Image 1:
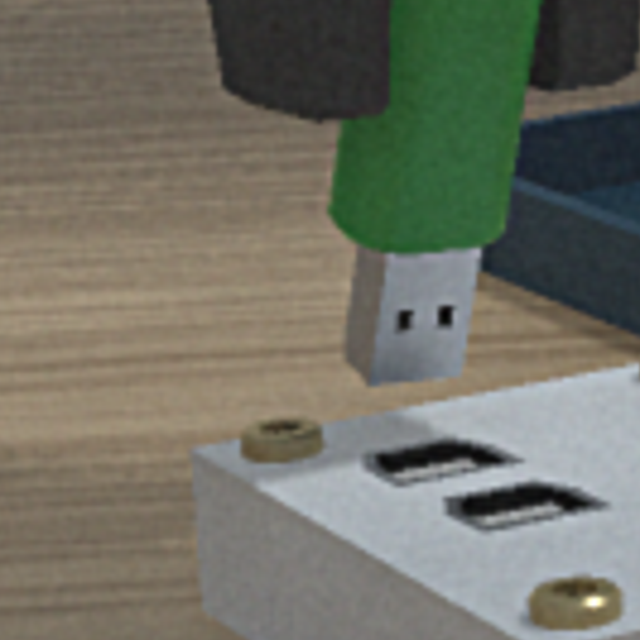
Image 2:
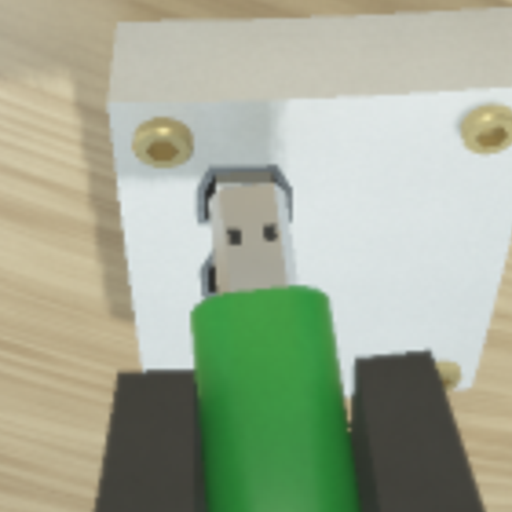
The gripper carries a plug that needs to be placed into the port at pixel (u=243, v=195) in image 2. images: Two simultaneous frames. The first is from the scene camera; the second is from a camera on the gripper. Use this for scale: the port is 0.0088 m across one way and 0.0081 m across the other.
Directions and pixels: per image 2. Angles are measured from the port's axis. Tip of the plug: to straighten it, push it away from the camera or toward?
Away

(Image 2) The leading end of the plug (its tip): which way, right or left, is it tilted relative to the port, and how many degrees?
Left, 5°

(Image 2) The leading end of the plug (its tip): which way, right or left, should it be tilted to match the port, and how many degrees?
Right, 5°

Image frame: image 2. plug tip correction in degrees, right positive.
5

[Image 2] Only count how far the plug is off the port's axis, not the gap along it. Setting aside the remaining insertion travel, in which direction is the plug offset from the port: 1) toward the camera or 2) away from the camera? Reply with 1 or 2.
1

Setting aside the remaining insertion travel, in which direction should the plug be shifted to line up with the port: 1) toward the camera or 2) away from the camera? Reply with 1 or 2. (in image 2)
2
